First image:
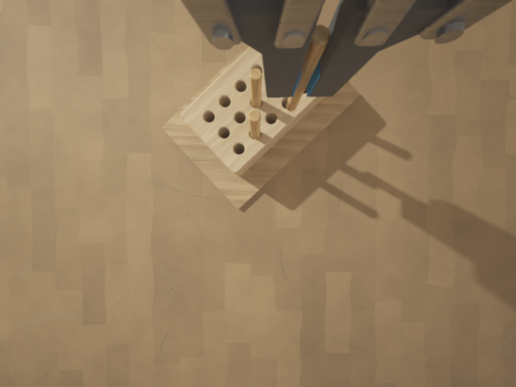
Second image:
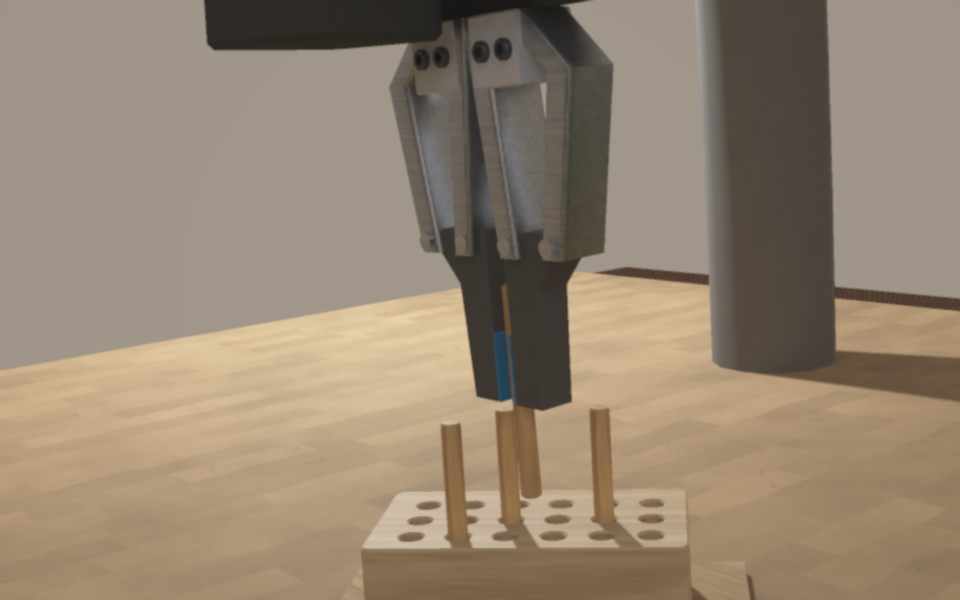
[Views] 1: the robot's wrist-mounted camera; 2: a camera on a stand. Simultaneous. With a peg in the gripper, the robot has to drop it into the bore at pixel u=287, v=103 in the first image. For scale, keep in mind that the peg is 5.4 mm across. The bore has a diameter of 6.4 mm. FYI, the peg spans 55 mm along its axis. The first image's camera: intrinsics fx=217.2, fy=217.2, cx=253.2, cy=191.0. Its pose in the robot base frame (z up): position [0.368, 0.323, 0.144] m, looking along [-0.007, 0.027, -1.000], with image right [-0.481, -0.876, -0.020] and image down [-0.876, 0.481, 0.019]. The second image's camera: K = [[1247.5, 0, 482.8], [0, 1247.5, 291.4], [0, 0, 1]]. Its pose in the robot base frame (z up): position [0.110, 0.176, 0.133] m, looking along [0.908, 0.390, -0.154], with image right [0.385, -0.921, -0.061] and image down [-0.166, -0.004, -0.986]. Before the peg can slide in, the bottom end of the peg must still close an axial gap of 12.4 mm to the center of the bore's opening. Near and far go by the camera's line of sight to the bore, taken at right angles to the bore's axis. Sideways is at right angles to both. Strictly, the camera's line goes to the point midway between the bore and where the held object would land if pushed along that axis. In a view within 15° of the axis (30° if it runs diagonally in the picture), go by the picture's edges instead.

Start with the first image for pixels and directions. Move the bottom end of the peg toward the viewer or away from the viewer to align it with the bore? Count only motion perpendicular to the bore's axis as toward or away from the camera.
away
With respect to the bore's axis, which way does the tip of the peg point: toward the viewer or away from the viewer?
away
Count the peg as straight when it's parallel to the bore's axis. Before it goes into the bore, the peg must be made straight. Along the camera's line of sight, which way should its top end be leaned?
Away from the camera
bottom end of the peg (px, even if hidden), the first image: [291, 106]
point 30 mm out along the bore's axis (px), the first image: [297, 75]
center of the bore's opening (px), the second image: [553, 535]
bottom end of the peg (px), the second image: [531, 496]
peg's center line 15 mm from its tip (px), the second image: [526, 439]
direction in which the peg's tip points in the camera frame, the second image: [0.10, 0.98, 0.16]
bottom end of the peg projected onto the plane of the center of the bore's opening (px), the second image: [534, 542]
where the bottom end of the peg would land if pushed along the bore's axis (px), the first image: [287, 114]
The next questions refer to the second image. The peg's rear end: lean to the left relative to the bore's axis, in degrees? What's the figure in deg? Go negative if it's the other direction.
2
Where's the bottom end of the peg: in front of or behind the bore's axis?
in front
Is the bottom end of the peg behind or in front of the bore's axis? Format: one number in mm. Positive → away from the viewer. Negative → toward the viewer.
-4.2
